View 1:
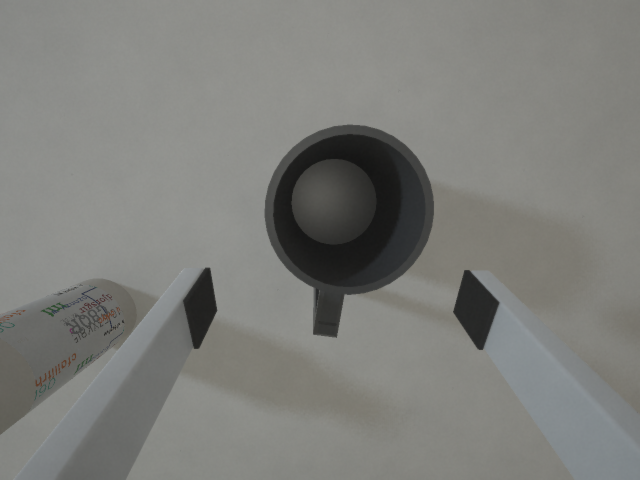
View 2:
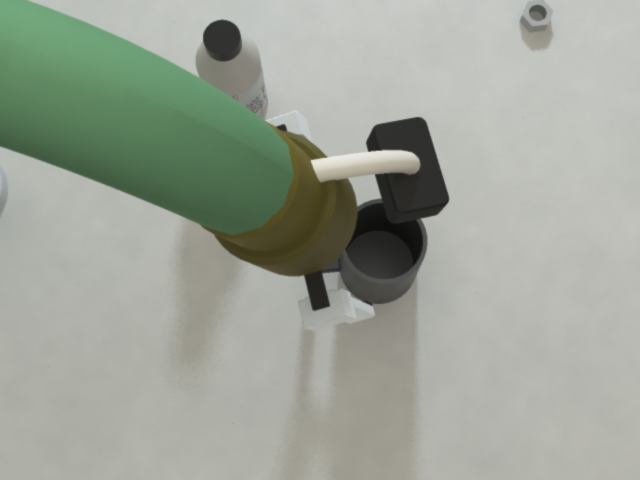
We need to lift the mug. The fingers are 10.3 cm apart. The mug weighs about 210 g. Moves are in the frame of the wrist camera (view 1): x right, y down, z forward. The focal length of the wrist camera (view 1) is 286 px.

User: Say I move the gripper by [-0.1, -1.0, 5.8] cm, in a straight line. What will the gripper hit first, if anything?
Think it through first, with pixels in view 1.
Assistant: Path of the gripper's tip: [337, 290] to [329, 257]
Height above the table: 10.0 cm to 4.2 cm
Nothing is in the way.
Answer: Nothing
